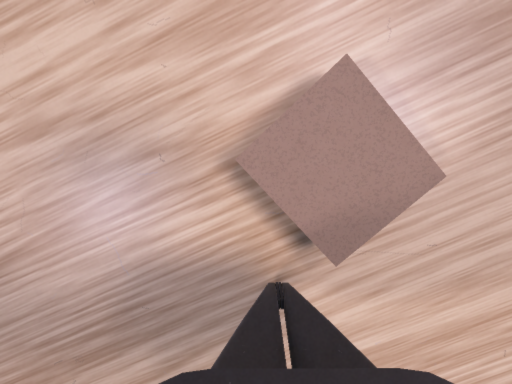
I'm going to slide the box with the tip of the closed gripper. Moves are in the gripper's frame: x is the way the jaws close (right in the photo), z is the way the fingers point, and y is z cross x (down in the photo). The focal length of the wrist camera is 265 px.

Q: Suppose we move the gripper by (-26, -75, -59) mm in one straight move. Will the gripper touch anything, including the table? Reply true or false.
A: false

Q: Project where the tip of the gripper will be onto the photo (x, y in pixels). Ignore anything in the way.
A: (202, 155)

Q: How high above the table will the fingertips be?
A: 65 mm
